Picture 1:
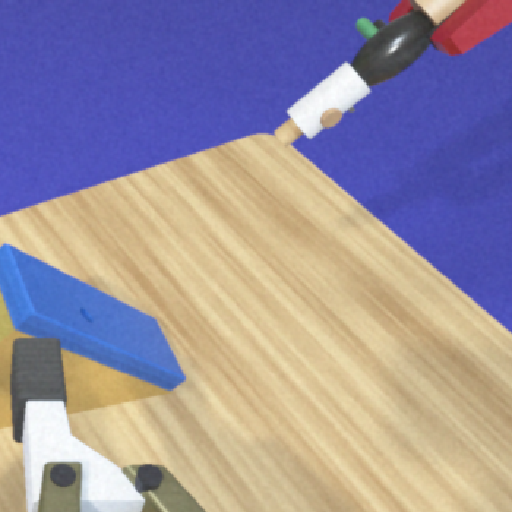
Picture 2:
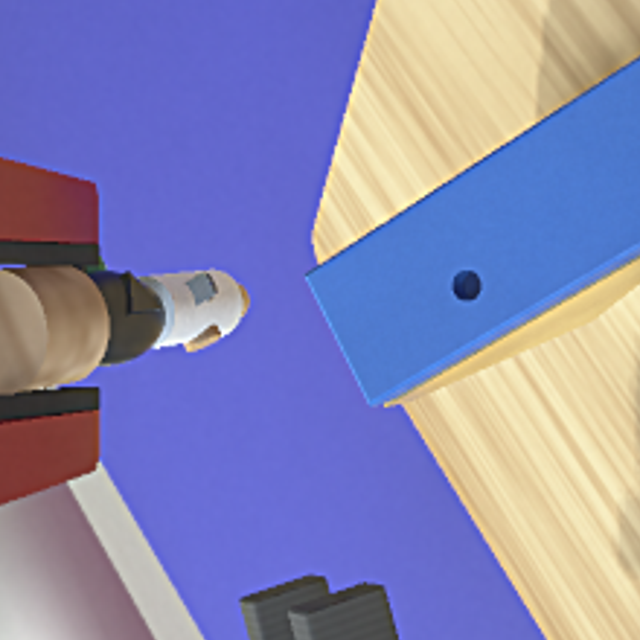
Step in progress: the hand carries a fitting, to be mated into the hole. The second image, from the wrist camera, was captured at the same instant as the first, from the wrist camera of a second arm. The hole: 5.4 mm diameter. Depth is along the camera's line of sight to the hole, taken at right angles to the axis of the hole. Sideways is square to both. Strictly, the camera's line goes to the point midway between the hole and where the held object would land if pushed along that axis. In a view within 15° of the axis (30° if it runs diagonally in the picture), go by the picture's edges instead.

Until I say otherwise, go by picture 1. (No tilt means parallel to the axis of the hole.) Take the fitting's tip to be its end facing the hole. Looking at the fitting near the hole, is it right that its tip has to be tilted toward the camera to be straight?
Yes
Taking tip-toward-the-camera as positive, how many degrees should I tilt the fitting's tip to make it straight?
2 degrees
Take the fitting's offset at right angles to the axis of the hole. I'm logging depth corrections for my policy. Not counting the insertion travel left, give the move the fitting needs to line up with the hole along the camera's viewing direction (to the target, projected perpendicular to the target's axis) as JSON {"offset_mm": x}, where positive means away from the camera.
{"offset_mm": 1}
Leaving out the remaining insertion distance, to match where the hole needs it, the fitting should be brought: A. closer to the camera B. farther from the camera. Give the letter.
B
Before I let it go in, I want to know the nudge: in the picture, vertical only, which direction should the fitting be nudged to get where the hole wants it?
Down
